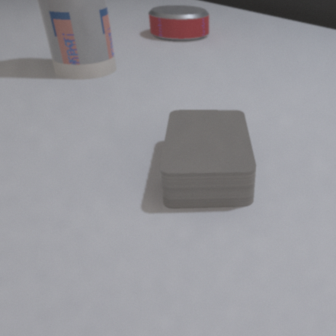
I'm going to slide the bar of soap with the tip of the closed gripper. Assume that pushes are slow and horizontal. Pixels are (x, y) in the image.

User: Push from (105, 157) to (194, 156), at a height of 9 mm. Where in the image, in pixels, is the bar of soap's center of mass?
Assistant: (208, 152)

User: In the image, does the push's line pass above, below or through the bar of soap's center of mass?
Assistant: Through it

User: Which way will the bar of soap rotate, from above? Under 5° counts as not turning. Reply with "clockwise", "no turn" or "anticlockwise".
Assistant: no turn
